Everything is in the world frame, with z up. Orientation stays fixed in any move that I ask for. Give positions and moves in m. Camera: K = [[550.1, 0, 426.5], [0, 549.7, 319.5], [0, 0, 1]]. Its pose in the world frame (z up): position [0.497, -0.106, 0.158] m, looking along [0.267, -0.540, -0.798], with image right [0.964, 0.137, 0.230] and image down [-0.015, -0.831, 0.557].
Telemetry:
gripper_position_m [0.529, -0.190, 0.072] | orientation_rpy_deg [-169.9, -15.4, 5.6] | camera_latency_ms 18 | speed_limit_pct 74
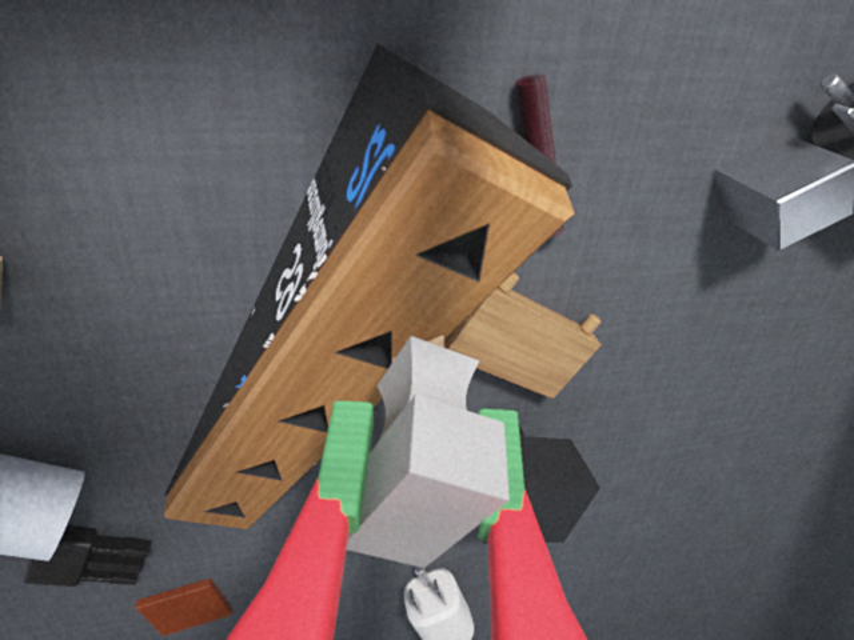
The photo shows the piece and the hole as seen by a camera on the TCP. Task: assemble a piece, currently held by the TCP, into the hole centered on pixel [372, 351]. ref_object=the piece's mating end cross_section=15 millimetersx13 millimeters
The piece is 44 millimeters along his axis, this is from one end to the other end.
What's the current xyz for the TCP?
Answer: [0.529, -0.190, 0.072]

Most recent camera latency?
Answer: 18 ms

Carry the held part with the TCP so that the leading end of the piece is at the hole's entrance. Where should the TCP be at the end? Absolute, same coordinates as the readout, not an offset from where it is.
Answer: [0.516, -0.192, 0.068]
